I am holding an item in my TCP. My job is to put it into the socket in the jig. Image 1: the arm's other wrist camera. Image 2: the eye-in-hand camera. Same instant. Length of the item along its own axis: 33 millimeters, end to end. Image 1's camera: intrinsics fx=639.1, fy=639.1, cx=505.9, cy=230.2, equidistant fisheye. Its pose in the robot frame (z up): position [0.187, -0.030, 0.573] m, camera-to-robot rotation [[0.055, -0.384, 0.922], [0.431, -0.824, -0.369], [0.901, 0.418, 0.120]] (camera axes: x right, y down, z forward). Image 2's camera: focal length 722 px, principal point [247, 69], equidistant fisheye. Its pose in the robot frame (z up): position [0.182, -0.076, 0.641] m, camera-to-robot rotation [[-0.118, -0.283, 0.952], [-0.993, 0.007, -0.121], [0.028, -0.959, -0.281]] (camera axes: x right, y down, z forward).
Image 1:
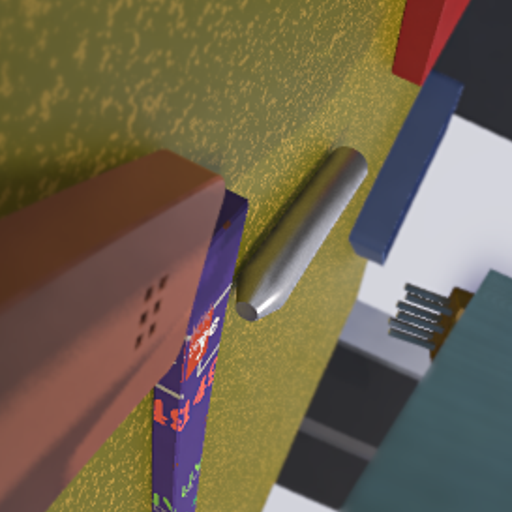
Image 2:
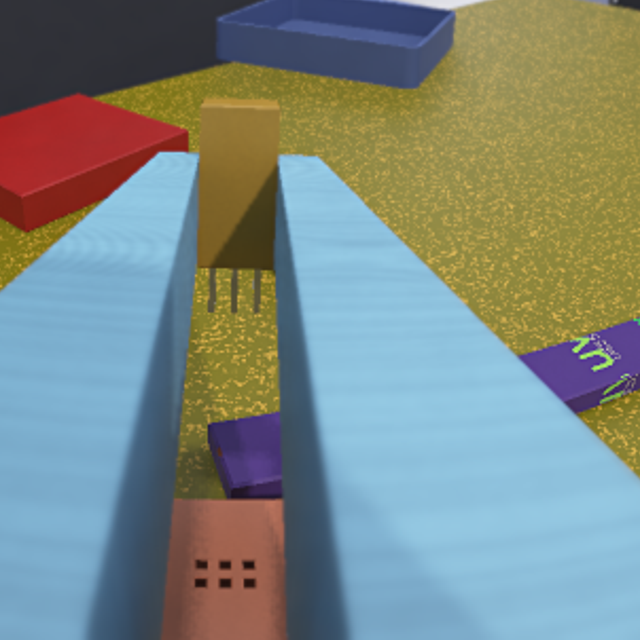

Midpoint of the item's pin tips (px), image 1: [397, 308]
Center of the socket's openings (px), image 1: [151, 312]
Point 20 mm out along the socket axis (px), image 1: [294, 385]
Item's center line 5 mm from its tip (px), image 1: [425, 318]
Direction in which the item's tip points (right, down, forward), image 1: [-0.88, -0.36, -0.31]
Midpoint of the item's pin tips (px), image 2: [234, 307]
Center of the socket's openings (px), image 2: [225, 573]
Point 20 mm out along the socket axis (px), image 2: [226, 492]
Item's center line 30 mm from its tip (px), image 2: [240, 122]
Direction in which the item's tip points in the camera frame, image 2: [-0.03, 1.00, 0.09]
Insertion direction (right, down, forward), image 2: [-0.03, 0.96, 0.28]
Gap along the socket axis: 28 mm
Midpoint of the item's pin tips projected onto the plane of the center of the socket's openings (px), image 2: [231, 429]
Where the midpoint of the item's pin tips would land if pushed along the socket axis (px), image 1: [245, 237]
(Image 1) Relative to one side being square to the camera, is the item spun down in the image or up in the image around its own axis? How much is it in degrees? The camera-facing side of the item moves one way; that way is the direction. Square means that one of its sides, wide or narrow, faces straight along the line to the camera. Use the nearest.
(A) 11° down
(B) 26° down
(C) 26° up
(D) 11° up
B
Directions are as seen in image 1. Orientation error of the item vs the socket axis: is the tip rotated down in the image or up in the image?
Down
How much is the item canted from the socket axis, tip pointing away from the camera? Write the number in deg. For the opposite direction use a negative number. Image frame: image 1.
-10
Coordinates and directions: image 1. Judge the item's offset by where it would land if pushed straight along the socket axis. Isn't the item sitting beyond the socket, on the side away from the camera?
Yes
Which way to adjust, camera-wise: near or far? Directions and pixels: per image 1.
Near.
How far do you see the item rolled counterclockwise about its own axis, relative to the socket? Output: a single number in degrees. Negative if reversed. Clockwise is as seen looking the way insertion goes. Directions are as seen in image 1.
-2
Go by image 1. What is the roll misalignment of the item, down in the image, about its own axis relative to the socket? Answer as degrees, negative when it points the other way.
-2
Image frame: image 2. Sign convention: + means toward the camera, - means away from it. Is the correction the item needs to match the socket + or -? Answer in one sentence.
The correction is +.
